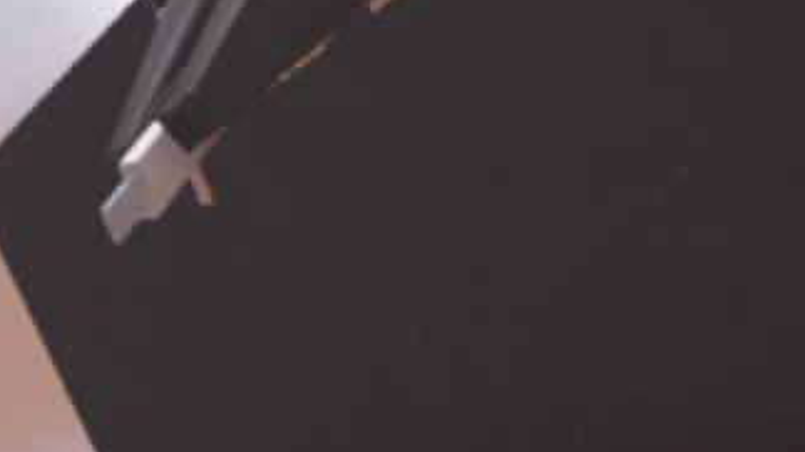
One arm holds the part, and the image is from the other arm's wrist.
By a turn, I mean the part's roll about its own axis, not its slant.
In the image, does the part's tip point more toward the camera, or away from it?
toward
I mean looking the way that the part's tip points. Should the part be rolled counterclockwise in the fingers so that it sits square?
no
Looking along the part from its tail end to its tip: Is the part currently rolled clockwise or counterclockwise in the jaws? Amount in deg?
23 degrees counterclockwise
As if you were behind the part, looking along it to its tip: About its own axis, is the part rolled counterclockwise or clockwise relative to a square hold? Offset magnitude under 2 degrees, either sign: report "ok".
counterclockwise
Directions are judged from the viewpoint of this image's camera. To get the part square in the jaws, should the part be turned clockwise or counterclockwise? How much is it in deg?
23 degrees counterclockwise
